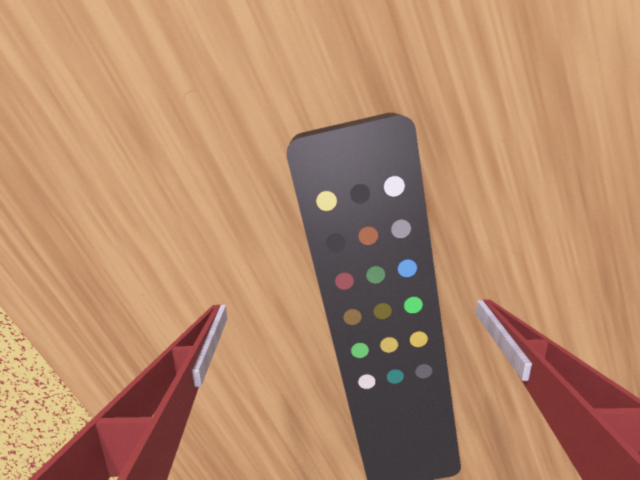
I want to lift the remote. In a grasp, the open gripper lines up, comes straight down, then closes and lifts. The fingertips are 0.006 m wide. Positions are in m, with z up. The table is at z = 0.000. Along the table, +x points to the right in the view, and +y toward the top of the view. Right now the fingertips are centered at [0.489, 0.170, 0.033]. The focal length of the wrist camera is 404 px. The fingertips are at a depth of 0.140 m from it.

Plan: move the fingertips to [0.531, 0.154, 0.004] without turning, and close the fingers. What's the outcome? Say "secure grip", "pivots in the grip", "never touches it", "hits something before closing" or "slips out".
hits something before closing

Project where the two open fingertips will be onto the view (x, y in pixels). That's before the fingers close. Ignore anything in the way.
[344, 310] and [545, 306]
